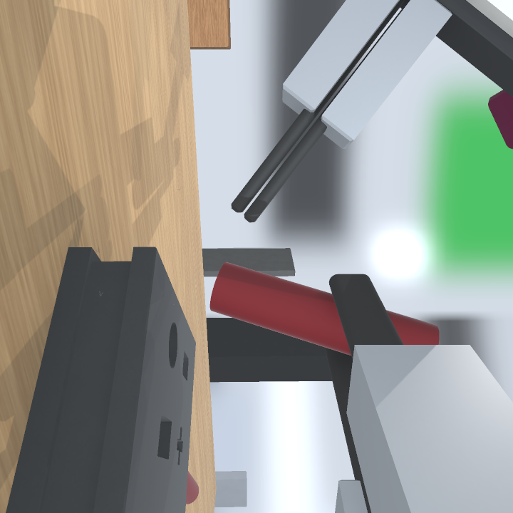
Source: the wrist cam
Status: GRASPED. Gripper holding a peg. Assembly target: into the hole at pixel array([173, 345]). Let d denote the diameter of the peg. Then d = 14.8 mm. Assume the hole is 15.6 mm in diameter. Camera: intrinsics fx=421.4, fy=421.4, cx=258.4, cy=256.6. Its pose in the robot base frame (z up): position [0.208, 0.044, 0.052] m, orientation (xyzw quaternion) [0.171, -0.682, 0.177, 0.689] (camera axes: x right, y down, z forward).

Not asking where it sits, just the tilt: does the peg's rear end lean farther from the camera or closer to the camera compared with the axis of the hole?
Closer
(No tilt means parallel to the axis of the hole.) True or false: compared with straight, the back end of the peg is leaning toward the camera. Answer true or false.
true
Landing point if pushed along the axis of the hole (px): (159, 286)
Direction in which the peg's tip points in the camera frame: [-0.95, -0.28, 0.14]
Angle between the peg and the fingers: 76°
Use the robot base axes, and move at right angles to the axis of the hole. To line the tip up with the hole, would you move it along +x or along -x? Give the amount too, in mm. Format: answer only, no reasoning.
-x, 27 mm
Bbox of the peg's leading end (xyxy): [209, 262, 228, 310]
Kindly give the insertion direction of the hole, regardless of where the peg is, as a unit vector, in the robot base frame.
[0.00, 0.00, -1.00]
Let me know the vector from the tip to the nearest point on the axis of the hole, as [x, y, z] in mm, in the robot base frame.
[-27.5, 9.0, 0.0]
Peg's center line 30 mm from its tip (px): (319, 317)
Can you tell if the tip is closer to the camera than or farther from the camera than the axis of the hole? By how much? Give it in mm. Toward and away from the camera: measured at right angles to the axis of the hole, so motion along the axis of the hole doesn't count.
Closer, 23 mm
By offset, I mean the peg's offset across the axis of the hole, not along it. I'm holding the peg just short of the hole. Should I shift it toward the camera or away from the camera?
I should shift it away from the camera.
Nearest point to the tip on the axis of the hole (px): (224, 344)
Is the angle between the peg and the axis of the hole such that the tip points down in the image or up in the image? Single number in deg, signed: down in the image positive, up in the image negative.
-18
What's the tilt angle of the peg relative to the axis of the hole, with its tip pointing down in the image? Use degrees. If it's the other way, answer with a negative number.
-18
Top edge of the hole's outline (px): (173, 321)
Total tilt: 19°
